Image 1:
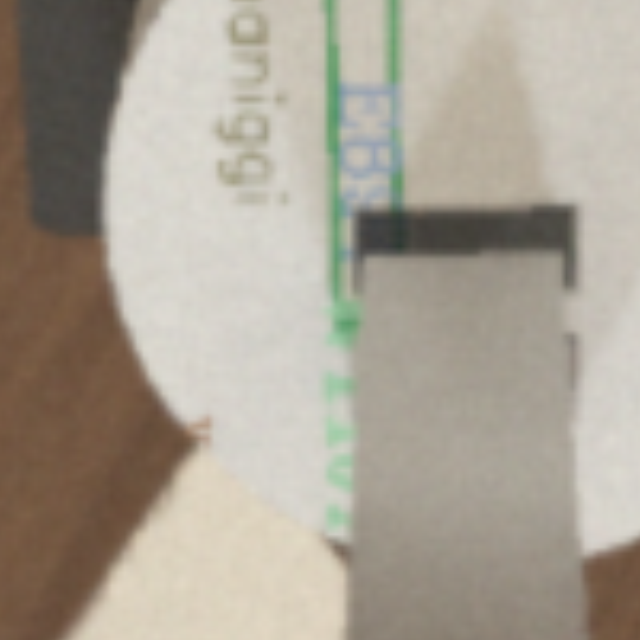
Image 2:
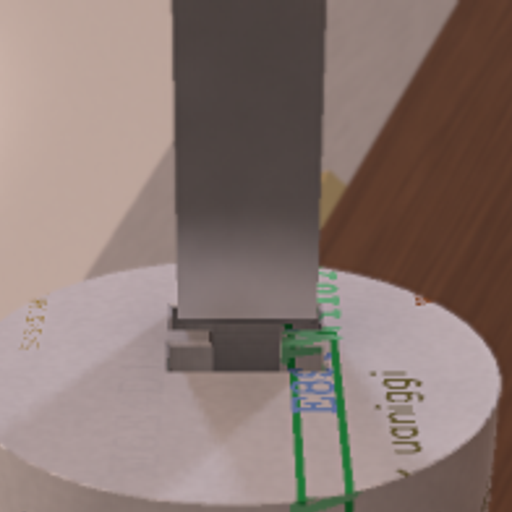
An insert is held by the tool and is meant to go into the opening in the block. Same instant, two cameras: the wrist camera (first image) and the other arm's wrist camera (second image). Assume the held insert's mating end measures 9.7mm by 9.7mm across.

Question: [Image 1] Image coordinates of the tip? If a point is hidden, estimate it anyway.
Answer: (463, 344)

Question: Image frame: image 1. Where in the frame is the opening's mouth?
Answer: (463, 315)

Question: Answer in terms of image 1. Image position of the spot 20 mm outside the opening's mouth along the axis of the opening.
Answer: (464, 465)

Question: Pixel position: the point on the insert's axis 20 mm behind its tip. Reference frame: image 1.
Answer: (464, 498)

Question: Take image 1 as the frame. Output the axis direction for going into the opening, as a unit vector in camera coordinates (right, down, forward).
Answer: [0.00, -0.50, 0.86]

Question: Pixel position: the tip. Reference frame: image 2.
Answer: (246, 299)

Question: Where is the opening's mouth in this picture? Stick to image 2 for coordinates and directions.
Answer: (246, 335)

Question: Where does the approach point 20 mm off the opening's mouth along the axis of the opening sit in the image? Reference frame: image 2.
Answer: (247, 56)

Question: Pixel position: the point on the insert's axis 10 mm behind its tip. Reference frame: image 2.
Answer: (247, 163)

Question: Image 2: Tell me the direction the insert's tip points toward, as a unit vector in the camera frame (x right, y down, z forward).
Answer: [0.00, 0.80, 0.60]

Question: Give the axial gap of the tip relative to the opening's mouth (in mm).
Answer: 2.6

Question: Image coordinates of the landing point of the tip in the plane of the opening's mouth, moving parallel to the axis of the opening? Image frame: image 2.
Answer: (246, 332)

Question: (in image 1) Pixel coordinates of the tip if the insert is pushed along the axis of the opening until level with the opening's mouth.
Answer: (463, 325)
